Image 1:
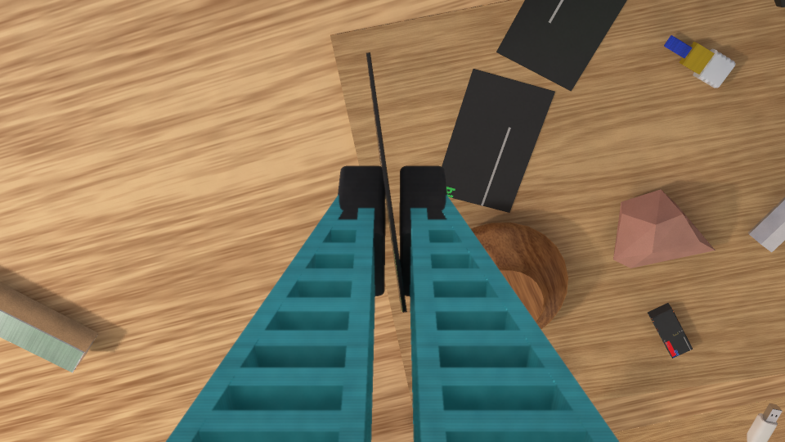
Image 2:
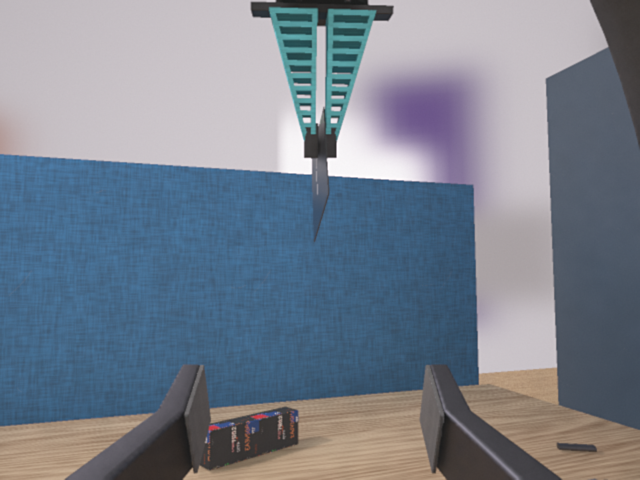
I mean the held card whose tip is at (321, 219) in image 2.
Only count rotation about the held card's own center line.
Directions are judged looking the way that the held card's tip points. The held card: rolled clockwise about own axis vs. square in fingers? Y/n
No
